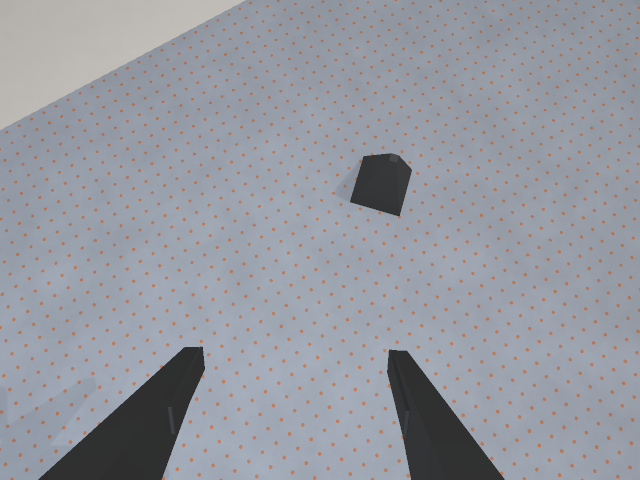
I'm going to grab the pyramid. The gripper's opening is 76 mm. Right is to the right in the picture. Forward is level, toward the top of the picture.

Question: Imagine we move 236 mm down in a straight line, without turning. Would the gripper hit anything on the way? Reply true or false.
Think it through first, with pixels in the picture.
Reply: Path of the gripper's tip: (295, 359) to (310, 334)
Height above the table: 220 mm to -15 mm
After 218 mm, a finger hits the table at (349, 340).
Answer: true
